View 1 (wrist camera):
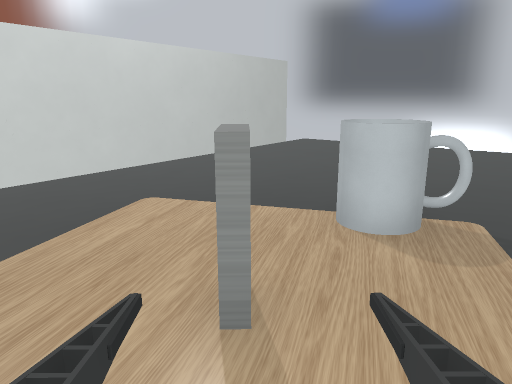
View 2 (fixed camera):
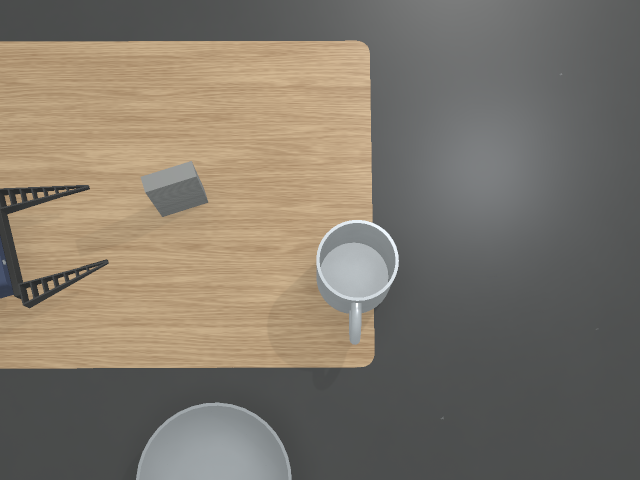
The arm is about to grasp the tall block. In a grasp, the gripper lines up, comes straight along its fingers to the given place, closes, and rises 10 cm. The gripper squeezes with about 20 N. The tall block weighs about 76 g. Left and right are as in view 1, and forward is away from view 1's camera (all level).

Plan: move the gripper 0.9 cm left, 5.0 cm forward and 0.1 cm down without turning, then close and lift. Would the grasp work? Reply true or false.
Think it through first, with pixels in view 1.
Open fingertips: (155, 246) and (319, 245)
Their height above the table: 4.9 cm
Way in: clear.
Between the pads: nothing. They close 0.7 cm short of it.
Answer: false
